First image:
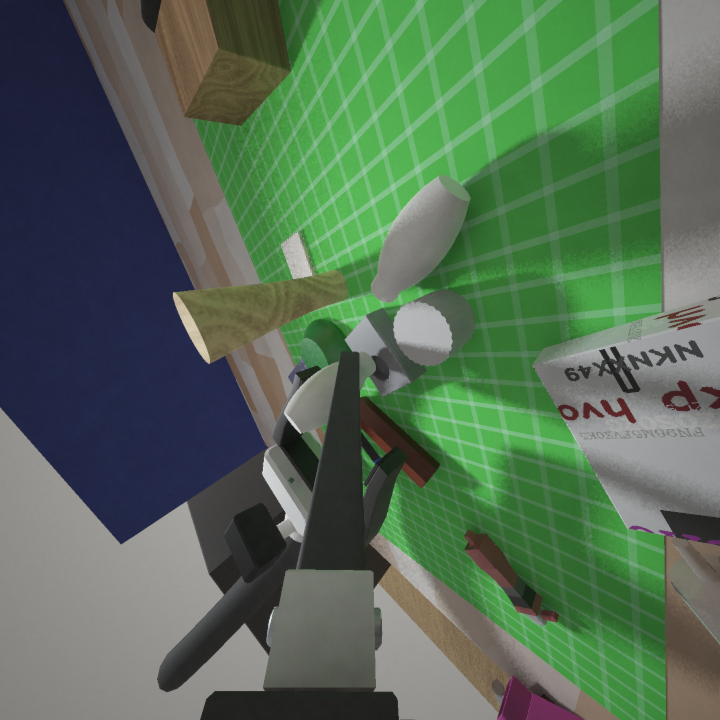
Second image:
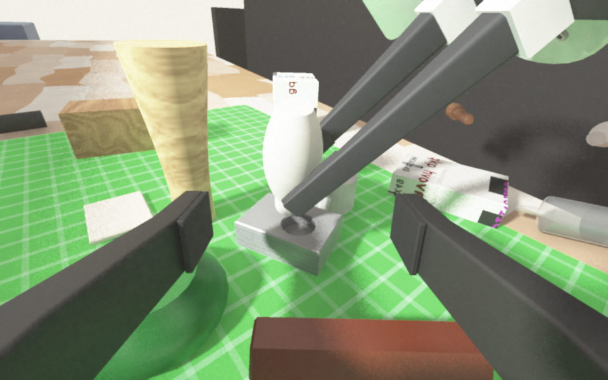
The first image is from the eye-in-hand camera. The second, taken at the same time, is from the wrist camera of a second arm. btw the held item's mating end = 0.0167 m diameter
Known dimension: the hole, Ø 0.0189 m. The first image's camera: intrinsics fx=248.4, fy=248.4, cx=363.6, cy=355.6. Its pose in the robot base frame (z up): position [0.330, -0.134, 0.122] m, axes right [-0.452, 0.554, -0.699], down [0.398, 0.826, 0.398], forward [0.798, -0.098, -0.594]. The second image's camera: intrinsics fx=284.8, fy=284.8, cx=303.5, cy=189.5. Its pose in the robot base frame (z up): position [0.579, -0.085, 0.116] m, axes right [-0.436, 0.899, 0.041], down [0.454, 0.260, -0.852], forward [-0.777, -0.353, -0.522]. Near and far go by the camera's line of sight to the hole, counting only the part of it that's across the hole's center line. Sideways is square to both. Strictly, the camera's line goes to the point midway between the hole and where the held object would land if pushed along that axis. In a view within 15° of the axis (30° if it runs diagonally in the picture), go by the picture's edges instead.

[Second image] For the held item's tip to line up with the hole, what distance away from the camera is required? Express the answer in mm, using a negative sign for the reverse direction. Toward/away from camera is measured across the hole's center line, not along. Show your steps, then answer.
The second image: tip at (290, 205), hole at (298, 223)
The first image: tip at (367, 361), hole at (378, 368)
Let g be the gap along the axis, d the offset away from the second image's camera, and s the offset to the right in the second image
s ≈ -5.1 mm
In the second image it looks 10.0 mm out along the axis: 0.79 g + 0.62 d + 0.01 s = 10.0
In the first image it looks 3.4 mm out along the axis: 0.79 g - 0.54 d - 0.29 s = 3.4
Solving: g = 7.2 mm, d = 7.0 mm
Answer: -7.0
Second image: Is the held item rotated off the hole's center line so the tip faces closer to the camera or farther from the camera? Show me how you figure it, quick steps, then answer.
If it were straight, the held item would be seen about 55° from end-on
It's seen about 43° from end-on
Its back end leans 55 - 43 = 12° closer to the camera, so its tip points farther from the camera
Answer: Farther
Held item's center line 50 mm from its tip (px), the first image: (306, 410)
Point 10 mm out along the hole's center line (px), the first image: (368, 374)
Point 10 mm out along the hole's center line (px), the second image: (299, 209)
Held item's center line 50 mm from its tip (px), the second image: (294, 128)
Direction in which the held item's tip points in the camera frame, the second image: [-0.07, 0.72, 0.69]
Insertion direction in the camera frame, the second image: [-0.04, 0.85, 0.52]
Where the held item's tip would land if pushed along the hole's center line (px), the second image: (289, 215)
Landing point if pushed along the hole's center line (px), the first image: (374, 356)
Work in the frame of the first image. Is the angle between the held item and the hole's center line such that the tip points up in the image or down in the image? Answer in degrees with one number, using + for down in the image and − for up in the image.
-7
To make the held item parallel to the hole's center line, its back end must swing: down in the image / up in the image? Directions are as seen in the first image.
Up
